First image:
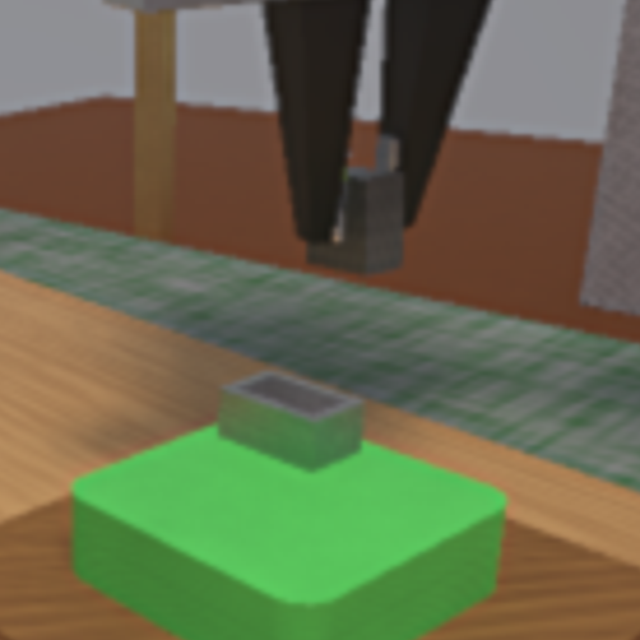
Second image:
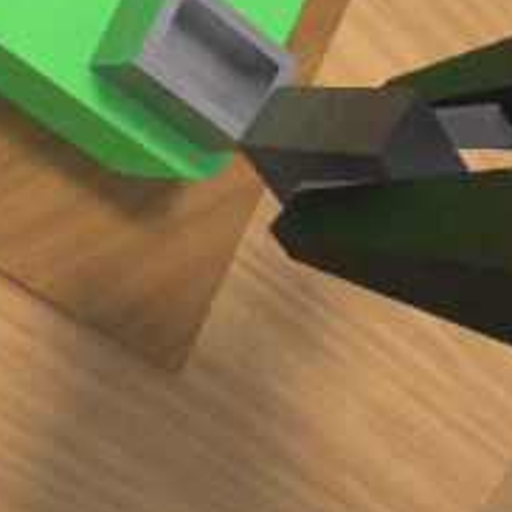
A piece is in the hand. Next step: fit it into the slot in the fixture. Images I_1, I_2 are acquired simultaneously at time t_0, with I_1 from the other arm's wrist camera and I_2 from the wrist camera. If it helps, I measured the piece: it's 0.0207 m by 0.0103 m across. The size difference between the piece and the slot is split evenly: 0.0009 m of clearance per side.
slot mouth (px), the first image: (291, 394)
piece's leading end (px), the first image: (352, 266)
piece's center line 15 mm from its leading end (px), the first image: (352, 202)
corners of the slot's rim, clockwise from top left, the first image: (236, 388), (270, 375), (348, 400), (313, 414)
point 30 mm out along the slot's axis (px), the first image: (298, 270)
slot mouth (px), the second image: (219, 61)
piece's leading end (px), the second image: (293, 166)
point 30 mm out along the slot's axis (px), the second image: (365, 51)
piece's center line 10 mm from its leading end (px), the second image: (354, 172)
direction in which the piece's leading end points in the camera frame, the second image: [-0.54, -0.10, 0.84]
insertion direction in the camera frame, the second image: [-0.47, -0.05, 0.88]
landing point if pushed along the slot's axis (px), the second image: (167, 161)
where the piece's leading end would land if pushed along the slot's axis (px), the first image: (344, 375)

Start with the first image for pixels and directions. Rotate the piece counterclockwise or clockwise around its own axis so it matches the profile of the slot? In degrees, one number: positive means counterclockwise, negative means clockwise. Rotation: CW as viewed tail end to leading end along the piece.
12.3

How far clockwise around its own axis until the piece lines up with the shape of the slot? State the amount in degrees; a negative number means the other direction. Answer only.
-12.3

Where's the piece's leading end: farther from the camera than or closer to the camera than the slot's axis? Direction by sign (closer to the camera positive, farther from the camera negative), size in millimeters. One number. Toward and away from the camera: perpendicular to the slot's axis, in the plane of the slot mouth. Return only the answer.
-14

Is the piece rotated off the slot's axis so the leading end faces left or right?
right

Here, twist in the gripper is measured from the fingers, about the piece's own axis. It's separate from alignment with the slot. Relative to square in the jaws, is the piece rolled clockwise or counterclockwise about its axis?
counterclockwise

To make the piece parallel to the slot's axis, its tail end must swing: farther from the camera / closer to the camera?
closer

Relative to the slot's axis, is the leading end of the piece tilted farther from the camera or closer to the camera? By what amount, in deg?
3.2° closer

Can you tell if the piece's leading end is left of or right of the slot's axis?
right

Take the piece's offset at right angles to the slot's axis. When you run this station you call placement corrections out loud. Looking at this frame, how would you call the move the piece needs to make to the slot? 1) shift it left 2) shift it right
1
